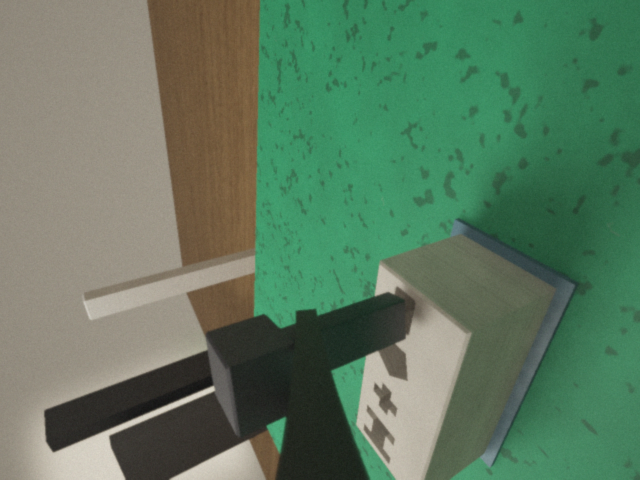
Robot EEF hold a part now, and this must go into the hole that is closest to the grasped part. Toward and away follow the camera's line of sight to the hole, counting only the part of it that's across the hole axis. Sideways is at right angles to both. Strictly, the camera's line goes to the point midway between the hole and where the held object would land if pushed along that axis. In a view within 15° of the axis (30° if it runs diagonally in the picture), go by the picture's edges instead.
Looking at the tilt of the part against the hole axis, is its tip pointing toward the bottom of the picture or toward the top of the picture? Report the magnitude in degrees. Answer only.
Down, 2°
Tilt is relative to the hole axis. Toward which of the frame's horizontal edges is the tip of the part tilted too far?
Toward the bottom edge
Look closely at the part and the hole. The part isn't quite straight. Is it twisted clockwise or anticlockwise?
anticlockwise
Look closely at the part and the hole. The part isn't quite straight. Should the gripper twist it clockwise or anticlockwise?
clockwise
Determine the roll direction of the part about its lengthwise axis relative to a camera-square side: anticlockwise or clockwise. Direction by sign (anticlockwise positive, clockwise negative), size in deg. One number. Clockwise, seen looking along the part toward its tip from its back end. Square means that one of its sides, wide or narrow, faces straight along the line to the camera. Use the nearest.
-35
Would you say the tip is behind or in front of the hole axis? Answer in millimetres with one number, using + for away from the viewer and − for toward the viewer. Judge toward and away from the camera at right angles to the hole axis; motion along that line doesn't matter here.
-5.1
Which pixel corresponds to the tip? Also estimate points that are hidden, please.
(396, 315)
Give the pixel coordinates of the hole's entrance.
(401, 310)
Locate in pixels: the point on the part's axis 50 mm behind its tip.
(302, 351)
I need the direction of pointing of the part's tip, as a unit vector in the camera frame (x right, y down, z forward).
[0.86, -0.20, 0.48]
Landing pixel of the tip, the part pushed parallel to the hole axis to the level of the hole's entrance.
(408, 310)
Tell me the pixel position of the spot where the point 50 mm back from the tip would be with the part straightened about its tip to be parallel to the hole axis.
(302, 354)
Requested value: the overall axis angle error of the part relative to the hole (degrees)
2°
